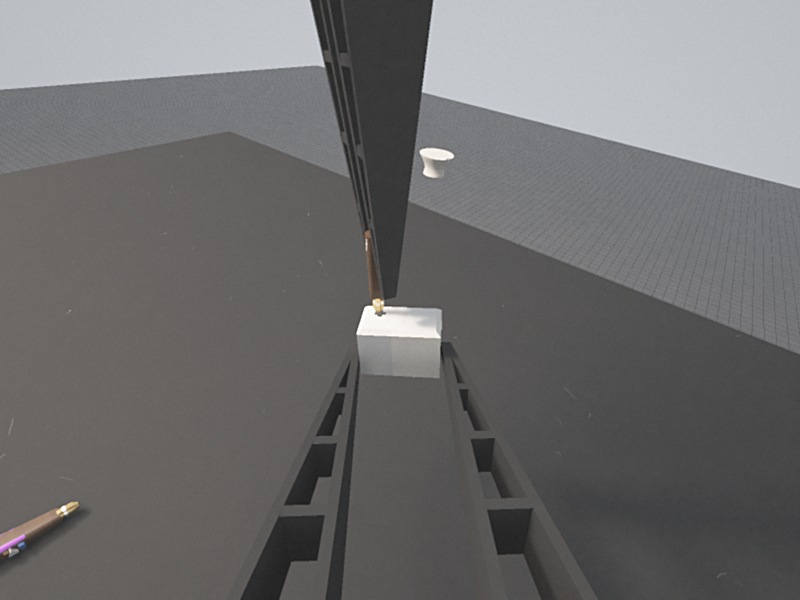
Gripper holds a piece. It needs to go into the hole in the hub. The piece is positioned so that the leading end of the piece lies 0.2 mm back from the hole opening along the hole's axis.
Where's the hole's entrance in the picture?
[380, 313]
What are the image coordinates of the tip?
[378, 311]
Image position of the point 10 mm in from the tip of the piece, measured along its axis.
[378, 287]
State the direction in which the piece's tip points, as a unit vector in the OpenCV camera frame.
[-0.04, 0.82, 0.58]
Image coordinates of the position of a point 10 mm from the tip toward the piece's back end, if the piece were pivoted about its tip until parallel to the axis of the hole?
[376, 286]
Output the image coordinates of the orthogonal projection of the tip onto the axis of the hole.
[380, 312]
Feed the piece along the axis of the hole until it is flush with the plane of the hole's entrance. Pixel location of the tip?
[378, 311]
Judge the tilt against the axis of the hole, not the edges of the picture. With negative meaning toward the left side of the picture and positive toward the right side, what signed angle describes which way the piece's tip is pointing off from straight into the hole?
-4°
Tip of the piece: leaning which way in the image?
Left
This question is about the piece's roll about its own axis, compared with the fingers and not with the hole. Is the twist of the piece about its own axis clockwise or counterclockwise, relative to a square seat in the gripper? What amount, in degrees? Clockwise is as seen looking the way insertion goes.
Hard to tell from this view: probably between 47° clockwise and 7° clockwise. I'd look again from closer, or from another side.
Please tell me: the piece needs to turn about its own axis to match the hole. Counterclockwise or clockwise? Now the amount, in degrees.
Unclear from this view: somewhere between 34° clockwise and 7° counterclockwise. I'd look again from closer, or from another side.
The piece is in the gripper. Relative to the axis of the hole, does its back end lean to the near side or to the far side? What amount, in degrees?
near side, 3°
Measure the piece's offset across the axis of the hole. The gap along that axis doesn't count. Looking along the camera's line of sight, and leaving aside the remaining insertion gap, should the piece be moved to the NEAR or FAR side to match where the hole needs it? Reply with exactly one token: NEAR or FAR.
NEAR
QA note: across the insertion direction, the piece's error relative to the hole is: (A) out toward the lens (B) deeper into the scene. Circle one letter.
B
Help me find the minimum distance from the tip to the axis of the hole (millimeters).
1.2 mm
